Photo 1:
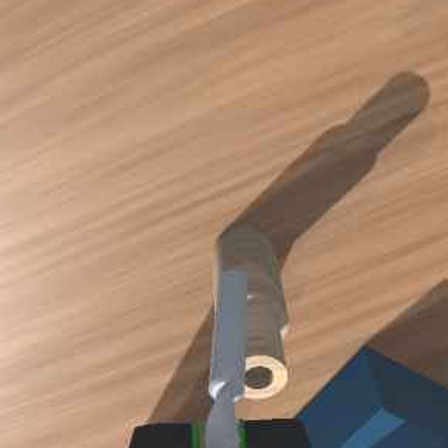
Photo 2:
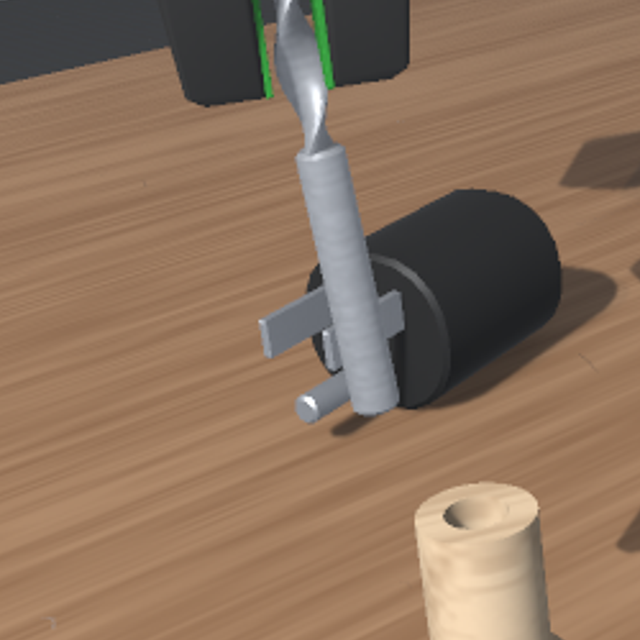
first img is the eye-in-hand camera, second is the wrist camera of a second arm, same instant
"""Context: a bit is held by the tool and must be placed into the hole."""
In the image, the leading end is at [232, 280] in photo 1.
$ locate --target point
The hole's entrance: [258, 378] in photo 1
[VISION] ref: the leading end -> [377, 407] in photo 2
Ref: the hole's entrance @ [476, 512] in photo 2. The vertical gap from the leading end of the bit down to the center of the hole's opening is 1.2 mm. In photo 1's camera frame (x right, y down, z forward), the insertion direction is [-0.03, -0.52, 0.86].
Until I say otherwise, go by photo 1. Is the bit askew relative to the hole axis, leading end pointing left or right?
Right
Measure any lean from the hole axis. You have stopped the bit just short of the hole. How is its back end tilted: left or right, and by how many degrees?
Left, 4°
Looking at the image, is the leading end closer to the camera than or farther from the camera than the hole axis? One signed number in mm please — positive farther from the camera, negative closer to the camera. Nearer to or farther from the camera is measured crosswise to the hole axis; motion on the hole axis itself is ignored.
-23
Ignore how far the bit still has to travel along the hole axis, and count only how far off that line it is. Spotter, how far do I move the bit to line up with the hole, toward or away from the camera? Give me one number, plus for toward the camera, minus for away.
-23 mm
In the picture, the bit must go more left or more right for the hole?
More right
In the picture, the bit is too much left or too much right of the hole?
Too much left
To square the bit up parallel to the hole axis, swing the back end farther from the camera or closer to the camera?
Farther
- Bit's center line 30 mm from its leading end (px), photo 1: [225, 409]
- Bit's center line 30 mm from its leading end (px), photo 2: [311, 114]
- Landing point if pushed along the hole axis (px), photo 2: [378, 418]
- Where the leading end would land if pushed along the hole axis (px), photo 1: [232, 276]
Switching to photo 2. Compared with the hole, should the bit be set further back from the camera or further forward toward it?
Further forward
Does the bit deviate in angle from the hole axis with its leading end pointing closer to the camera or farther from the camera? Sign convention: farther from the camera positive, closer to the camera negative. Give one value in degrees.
-1
